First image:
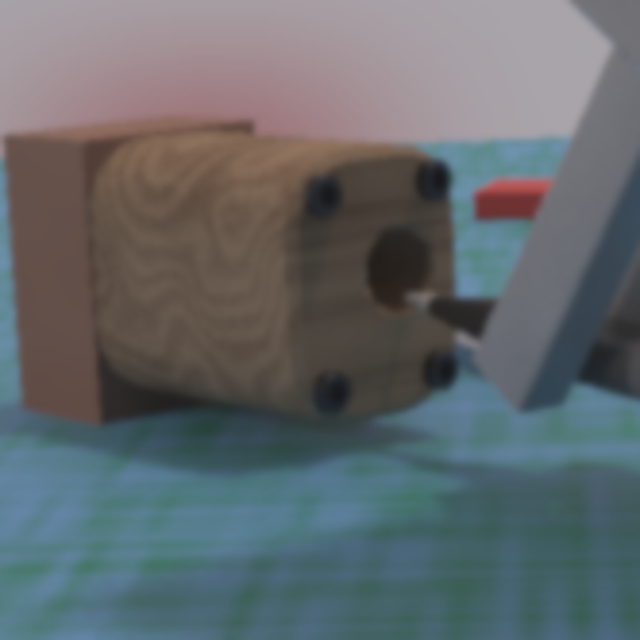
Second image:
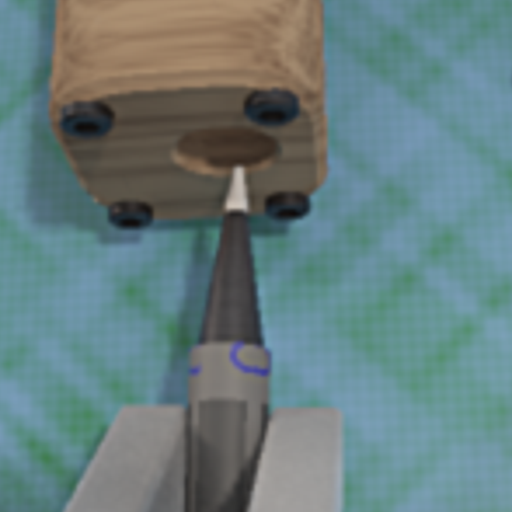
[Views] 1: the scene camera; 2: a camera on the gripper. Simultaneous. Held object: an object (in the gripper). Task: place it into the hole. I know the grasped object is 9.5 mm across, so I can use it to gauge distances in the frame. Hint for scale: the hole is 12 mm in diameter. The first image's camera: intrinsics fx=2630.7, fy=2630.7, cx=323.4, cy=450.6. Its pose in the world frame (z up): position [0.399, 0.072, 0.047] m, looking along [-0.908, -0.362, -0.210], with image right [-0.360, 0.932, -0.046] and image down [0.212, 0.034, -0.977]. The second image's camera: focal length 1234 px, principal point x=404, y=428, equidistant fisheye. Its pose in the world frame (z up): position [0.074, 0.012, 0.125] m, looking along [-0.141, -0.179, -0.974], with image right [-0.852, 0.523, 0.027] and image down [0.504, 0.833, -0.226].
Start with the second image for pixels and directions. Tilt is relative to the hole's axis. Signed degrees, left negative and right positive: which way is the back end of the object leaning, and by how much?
-3°
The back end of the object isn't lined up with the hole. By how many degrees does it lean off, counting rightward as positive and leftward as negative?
-3°
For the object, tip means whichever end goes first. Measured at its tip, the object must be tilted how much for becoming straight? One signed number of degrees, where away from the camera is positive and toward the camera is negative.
+5°
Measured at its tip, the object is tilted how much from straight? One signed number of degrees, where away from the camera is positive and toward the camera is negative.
-5°
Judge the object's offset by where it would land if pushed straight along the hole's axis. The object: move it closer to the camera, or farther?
Closer
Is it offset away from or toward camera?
Away
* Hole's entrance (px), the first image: x=400, y=269
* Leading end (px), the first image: x=408, y=298
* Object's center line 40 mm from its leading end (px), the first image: x=603, y=352
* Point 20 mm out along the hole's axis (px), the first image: x=500, y=281
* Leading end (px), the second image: x=238, y=168
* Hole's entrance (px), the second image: x=226, y=152
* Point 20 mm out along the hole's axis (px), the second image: x=227, y=312
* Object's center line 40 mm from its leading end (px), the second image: x=226, y=500
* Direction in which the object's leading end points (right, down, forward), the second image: [0.01, -0.99, 0.15]
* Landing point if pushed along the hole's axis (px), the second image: x=238, y=166
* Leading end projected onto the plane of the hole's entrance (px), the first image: x=407, y=298
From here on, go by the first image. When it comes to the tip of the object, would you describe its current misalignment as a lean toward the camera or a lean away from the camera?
Away
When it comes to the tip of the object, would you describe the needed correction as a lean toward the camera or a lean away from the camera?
Toward
